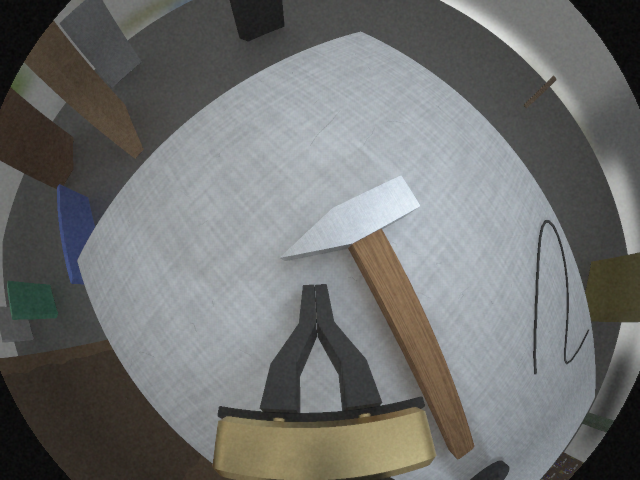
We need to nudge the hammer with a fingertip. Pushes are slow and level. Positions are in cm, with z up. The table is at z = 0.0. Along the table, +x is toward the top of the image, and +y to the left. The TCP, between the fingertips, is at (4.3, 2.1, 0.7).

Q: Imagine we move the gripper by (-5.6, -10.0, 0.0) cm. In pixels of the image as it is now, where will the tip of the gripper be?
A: (441, 355)

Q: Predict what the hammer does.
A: It slides, and turns counterclockwise by about 15° (seen from above).
